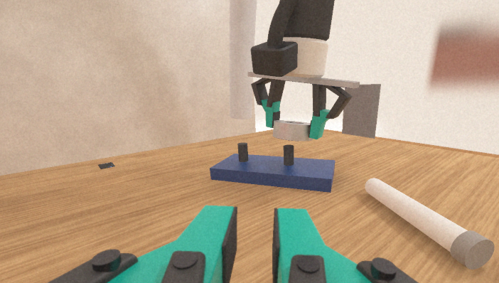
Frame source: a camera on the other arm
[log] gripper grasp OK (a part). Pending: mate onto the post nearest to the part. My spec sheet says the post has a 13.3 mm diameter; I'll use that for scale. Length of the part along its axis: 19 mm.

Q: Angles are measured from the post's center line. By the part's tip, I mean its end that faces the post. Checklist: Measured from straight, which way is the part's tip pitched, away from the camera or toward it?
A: The tip is pitched 4° toward the camera.
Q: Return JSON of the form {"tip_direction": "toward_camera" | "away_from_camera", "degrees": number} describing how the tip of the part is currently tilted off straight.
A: {"tip_direction": "toward_camera", "degrees": 4}
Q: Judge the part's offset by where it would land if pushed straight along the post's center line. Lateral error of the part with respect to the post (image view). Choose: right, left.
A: Right
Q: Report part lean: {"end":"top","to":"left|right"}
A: {"end":"top","to":"right"}
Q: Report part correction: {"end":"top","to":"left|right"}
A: {"end":"top","to":"left"}
